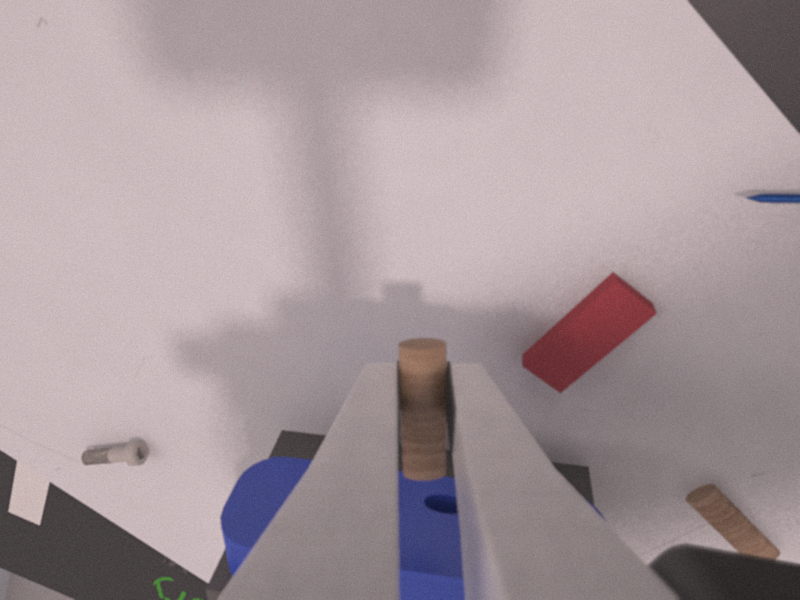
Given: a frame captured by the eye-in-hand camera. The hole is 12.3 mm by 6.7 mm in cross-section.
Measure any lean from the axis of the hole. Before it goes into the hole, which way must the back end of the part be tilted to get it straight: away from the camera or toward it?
The back end must be tilted 3° toward the camera.
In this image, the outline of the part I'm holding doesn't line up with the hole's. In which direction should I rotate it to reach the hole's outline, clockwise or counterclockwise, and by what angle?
Clockwise, 9°.
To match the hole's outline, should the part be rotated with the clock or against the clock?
with
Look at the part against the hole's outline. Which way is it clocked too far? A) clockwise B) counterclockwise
B
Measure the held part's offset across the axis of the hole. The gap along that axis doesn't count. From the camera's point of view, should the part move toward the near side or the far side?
Toward the far side.
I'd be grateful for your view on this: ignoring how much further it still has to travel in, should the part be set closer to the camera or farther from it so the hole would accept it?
farther
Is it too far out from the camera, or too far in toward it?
Too far in toward the camera, 6.7 mm.
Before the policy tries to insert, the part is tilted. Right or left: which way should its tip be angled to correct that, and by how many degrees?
Left, 3 degrees
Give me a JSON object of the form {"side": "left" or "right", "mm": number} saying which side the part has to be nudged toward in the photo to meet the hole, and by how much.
{"side": "right", "mm": 6.1}
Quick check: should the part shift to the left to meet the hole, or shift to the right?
It should shift to the right.
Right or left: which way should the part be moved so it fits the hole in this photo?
right
